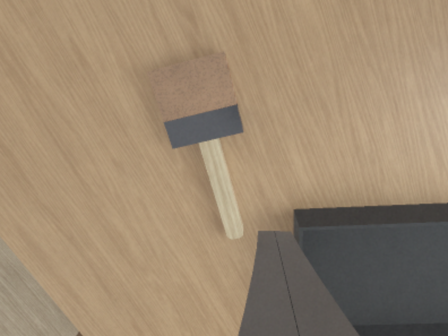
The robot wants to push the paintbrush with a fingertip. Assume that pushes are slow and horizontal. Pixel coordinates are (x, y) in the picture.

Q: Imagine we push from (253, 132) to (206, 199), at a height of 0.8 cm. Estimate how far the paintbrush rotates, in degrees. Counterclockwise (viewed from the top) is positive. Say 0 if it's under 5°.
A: -19
